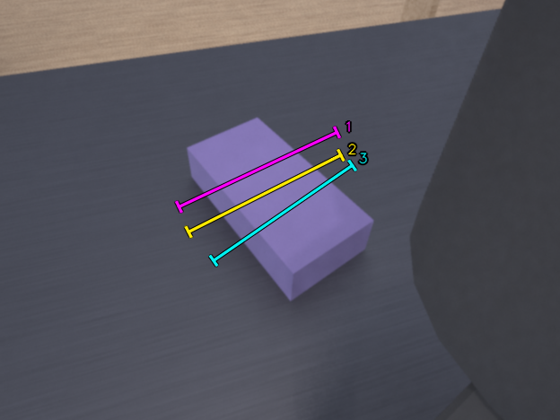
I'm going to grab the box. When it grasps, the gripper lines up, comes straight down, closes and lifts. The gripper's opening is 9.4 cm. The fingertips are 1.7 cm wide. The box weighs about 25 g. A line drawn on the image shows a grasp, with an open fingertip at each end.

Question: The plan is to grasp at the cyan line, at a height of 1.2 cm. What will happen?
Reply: It's held firmly, and lifts cleanly.
